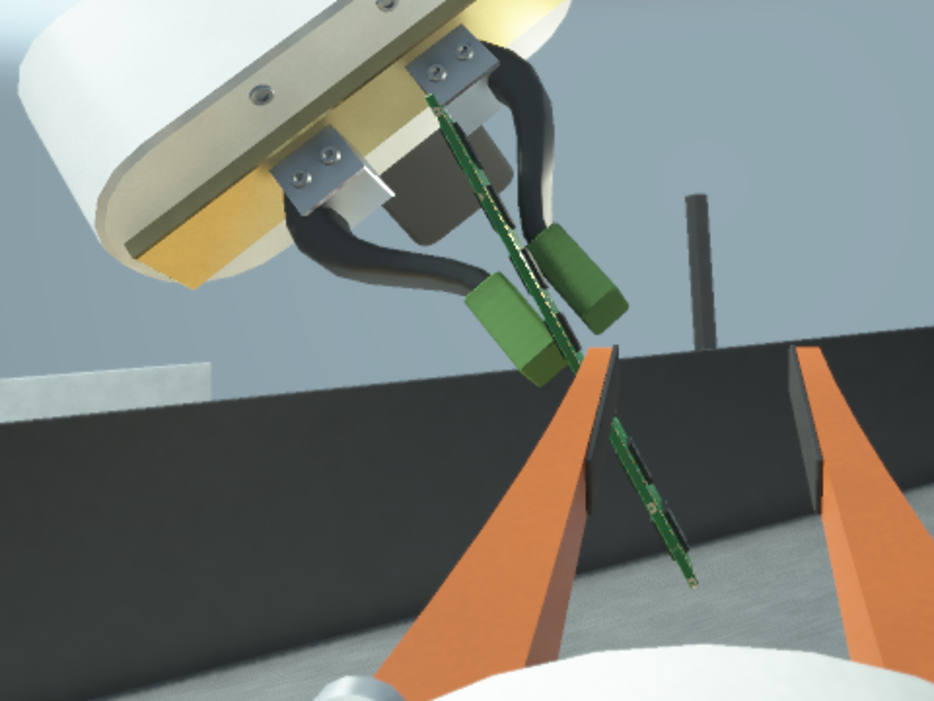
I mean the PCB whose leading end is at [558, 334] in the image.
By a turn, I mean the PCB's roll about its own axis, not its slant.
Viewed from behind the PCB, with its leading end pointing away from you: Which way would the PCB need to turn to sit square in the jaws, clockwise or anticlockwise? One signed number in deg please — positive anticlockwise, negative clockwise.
-12

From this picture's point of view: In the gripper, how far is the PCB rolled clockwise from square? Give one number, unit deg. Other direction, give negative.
12

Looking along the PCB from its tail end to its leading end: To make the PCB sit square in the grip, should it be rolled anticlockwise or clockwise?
clockwise

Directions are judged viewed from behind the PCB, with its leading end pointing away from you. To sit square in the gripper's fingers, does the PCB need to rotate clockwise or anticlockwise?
clockwise
